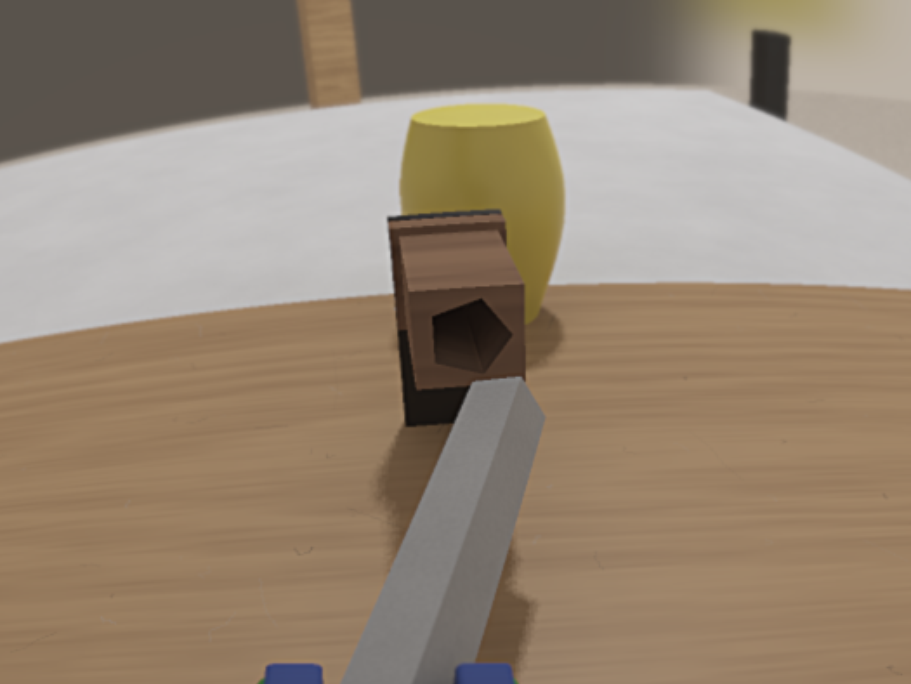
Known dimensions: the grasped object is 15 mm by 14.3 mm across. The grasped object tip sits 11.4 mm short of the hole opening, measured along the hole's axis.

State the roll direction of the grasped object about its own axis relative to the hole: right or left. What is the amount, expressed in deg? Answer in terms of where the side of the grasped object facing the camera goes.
right, 6 degrees
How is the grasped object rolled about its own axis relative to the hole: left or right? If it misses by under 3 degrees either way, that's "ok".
right
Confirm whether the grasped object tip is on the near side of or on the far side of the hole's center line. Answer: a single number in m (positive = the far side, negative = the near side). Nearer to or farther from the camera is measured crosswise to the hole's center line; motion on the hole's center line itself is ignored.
0.0108
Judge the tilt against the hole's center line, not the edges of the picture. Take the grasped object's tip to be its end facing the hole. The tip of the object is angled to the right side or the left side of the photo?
It is angled to the right side.
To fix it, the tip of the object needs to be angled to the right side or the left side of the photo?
It needs to be angled to the left side.
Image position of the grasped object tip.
(504, 409)
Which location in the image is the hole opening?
(469, 337)
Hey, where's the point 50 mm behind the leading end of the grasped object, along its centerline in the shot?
(442, 578)
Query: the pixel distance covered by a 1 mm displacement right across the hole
5.2
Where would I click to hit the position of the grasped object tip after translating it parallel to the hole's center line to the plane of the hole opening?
(495, 381)
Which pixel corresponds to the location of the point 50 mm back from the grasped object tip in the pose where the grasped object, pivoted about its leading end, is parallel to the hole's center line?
(553, 578)
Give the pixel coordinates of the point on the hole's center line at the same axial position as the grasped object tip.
(476, 363)
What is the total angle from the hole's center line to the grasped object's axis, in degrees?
18 degrees
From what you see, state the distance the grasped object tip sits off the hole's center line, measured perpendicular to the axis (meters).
0.0111 m
